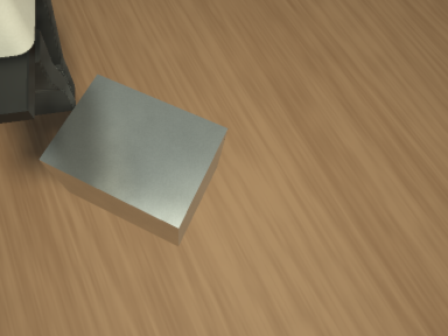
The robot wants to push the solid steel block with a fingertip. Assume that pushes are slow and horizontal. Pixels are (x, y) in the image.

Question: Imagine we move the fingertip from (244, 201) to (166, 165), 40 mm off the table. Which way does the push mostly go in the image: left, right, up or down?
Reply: left

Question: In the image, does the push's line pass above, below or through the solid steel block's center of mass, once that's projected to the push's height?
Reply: Through it

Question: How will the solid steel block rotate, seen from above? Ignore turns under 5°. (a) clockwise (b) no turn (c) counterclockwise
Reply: b
